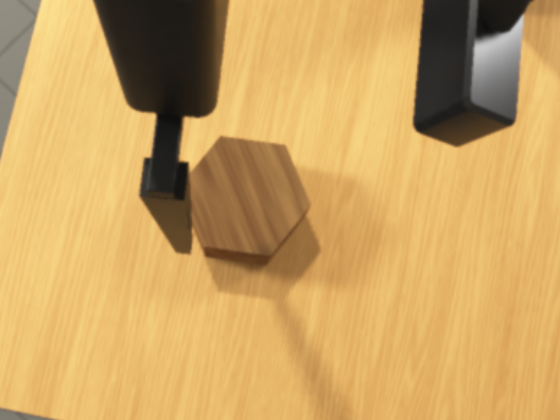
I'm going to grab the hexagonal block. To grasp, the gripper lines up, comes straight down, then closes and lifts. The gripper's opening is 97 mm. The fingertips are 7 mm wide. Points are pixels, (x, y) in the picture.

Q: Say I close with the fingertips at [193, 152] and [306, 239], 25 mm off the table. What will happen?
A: It's held firmly, and lifts cleanly.
